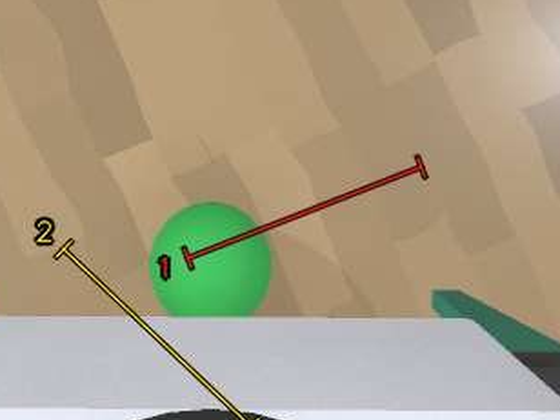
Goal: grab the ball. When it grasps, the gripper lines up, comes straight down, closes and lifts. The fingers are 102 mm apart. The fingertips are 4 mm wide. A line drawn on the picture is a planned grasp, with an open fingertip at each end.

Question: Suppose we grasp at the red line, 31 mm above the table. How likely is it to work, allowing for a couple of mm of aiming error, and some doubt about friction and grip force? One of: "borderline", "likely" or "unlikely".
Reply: unlikely
